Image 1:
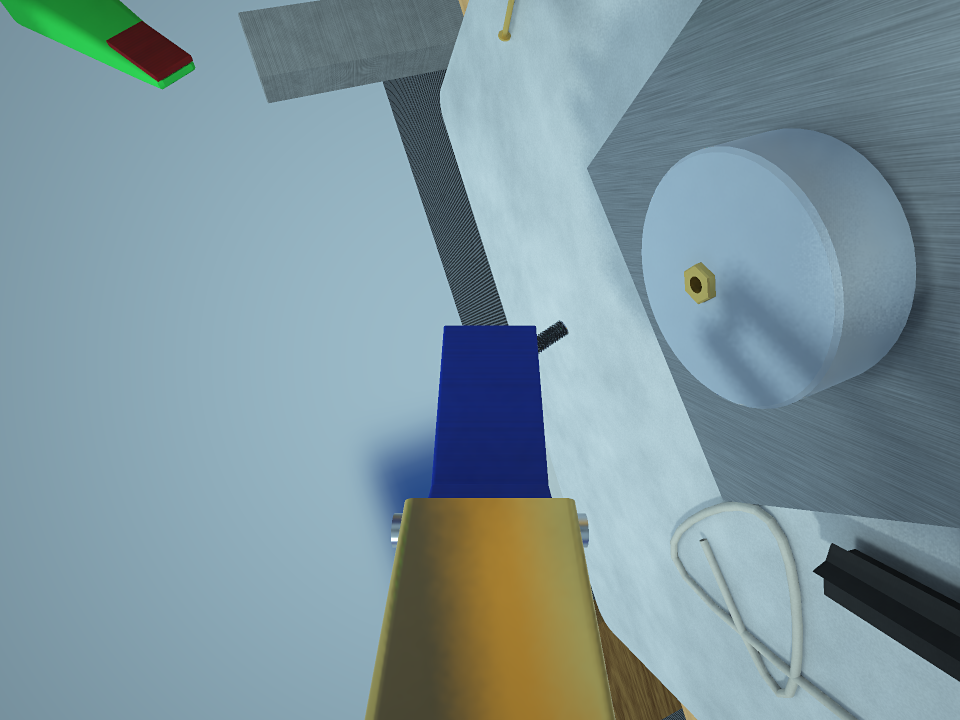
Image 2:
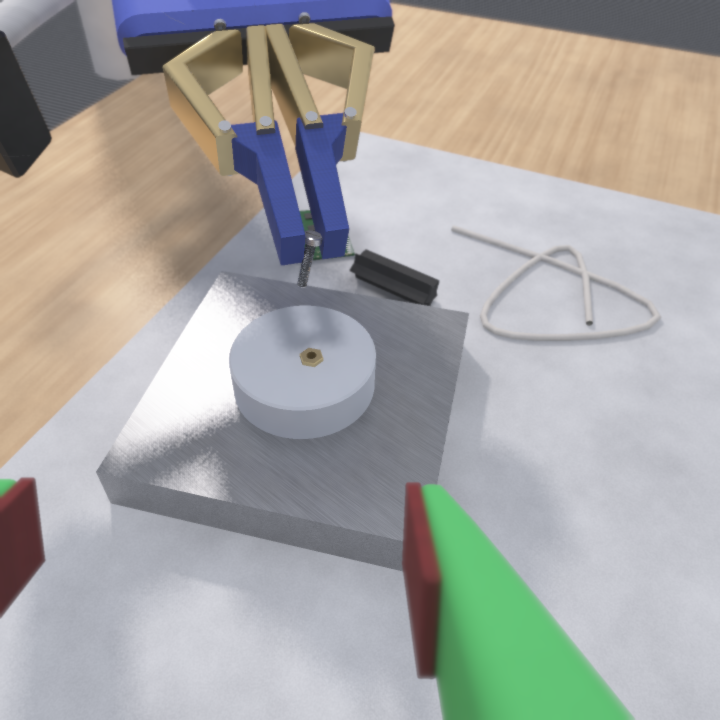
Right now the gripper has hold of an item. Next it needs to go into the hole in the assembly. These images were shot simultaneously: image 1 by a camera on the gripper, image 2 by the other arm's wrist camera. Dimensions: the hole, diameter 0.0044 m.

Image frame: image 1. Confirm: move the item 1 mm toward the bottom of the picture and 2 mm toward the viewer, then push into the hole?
Not yet. That move goes the wrong way. Swing the item's tail end 14.8 deg toward the top of the picture and 8.5 deg toward the viewer, pivoting on its leading end. Move the item 1 mm toward the bottom of the picture and 2 mm away from the viewer. Then slide it straight in.
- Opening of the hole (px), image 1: [695, 284]
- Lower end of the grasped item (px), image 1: [564, 327]
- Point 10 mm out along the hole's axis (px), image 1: [661, 296]
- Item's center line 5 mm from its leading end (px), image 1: [546, 339]
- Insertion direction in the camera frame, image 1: [0.92, -0.31, 0.24]
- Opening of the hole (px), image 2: [311, 355]
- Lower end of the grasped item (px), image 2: [301, 285]
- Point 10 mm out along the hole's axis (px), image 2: [310, 338]
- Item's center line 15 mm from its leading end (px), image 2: [309, 250]
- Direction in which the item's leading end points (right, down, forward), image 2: [-0.24, 0.80, 0.55]
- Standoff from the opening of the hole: 38 mm
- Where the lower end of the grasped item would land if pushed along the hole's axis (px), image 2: [305, 354]
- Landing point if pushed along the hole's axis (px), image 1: [700, 280]

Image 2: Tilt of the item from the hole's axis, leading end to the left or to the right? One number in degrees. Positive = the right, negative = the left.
-13.9

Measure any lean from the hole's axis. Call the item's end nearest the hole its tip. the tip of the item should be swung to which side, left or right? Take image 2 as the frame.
right
